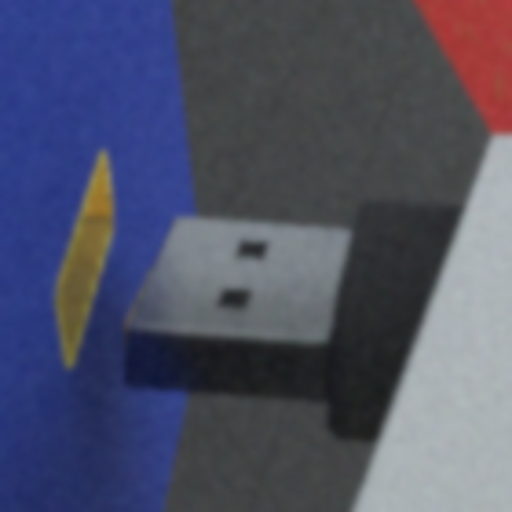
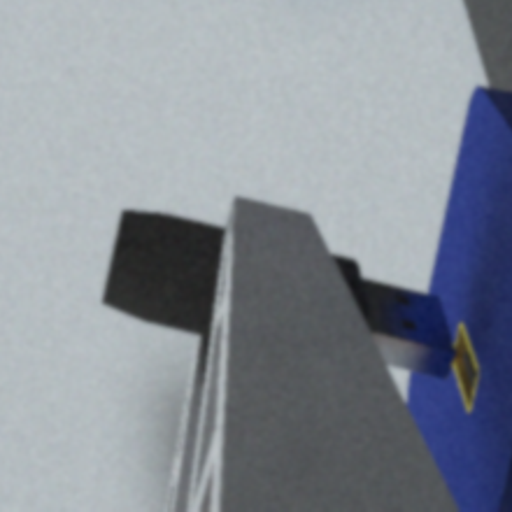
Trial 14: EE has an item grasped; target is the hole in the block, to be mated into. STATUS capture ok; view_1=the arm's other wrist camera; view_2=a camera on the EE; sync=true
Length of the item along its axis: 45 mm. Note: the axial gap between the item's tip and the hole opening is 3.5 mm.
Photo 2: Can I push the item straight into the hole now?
No. Tilt the item's tail end 6 degrees to the far side, pivoting on its leading end. Roll it 8 degrees counterclockwise, as seen from its tail end. Shift the item 3.0 mm toward the bottom of the picture and 1.7 mm to the far side. Then guide it straight in.
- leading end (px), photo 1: (150, 298)
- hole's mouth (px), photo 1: (86, 254)
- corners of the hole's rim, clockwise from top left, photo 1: (102, 157), (111, 219), (68, 361), (57, 295)
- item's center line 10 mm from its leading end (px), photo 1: (312, 310)
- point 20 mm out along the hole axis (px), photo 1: (418, 246)
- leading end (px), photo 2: (443, 336)
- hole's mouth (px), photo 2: (465, 365)
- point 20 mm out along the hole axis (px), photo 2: (313, 331)
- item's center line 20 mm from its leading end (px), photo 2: (294, 300)
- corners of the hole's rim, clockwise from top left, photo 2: (461, 325), (477, 373), (469, 409), (453, 358)
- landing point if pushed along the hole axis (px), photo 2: (470, 342)
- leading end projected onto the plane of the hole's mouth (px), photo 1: (92, 299)
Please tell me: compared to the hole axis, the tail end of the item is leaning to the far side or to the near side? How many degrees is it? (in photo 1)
1 degree to the near side
